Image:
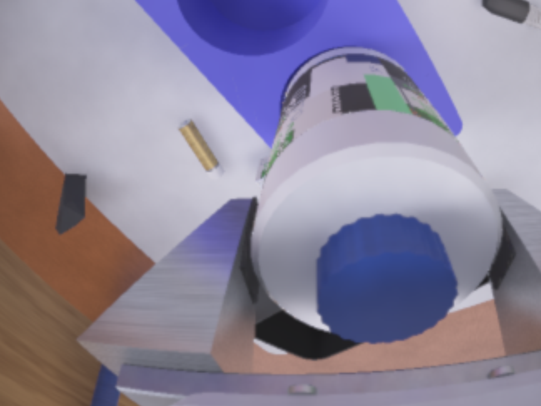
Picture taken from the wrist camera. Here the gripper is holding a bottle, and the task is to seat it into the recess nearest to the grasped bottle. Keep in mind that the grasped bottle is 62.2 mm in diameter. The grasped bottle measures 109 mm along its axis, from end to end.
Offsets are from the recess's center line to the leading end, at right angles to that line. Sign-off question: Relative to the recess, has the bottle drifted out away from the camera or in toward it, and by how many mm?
In toward the camera, 2.2 mm
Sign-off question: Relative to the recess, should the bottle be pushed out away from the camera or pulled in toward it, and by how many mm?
Out away from the camera, 2.2 mm
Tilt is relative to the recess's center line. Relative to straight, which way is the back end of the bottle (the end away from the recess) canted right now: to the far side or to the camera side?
Camera side
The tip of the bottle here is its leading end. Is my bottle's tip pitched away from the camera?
Yes.
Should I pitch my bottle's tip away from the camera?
No.
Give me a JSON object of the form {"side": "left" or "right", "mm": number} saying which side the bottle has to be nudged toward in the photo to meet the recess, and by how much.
{"side": "left", "mm": 1.4}
